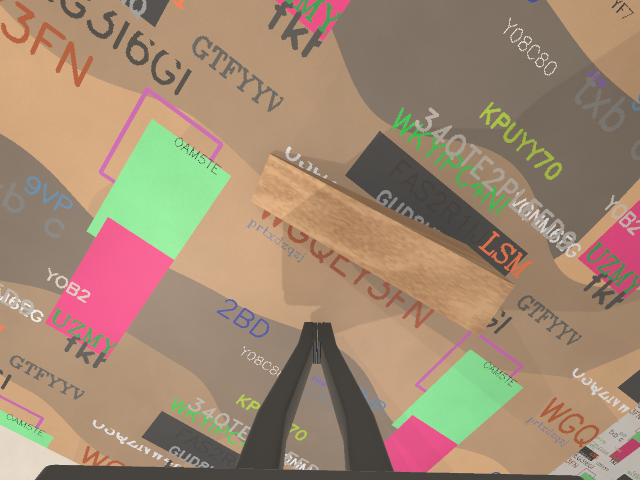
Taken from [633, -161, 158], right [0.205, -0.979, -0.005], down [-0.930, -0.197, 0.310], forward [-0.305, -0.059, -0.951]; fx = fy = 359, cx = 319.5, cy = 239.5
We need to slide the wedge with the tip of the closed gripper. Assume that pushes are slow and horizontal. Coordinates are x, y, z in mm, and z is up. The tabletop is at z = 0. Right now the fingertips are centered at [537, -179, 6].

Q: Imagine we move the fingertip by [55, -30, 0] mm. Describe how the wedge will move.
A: It slides, and turns counterclockwise by about 25° (seen from above).

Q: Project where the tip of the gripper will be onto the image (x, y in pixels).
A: [408, 240]
